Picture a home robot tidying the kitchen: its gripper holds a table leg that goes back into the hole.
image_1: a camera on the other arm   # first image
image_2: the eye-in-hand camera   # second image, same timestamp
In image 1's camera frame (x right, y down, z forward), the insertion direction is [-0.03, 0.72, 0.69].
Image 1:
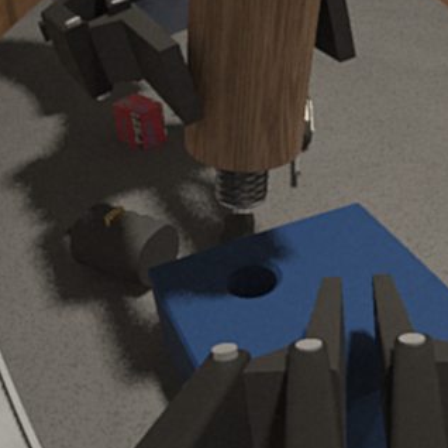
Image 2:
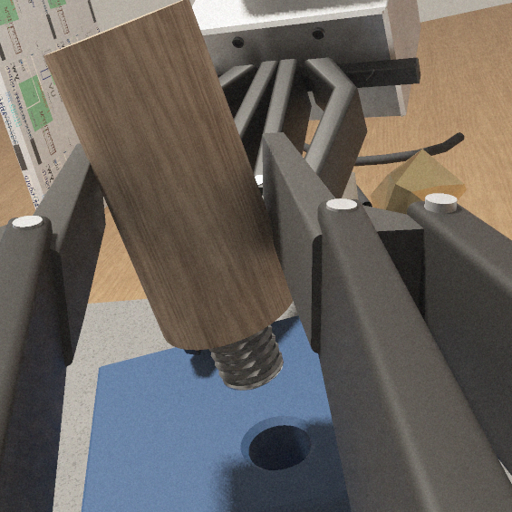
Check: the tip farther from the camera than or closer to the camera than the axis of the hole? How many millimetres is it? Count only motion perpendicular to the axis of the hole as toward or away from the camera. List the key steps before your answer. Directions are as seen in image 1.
Image 1: tip at [240, 195], hole at [251, 277]
Image 2: tip at [253, 371], hole at [278, 441]
Let g be the gap along the axis, d the offset away from image 1's camera, and s the offset to the right in image 1
s ≈ -0.8 mm
In image 1 it looks 24.4 mm out along the axis: 0.77 g + 0.64 d = 24.4
In image 2 it looks 16.5 mm out along the axis: 0.77 g - 0.6 d + 0.21 s = 16.5
Solving: g = 26.5 mm, d = 6.2 mm
=> Farther, 6.2 mm
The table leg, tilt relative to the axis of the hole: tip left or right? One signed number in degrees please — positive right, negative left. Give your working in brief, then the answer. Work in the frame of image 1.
Tip at [240, 195]
50 mm back along its center line: [251, 32]
If it were straight, that would be at [229, 31]
The difference has a component of 22.2 px right
At about 3.95 px/mm, that's 22.2 / 3.95 = 5.6 mm
Its upper end leans asin(5.6 / 50) = 6° that way, so its tip points left
=> -6
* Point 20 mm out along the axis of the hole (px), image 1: [246, 225]
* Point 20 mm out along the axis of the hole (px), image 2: [260, 377]
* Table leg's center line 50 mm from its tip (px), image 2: [178, 182]
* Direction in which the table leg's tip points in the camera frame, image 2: [0.36, 0.90, 0.25]
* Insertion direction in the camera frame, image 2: [0.26, 0.92, 0.30]
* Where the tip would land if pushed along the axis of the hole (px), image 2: [277, 459]
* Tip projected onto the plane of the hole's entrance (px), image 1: [247, 265]
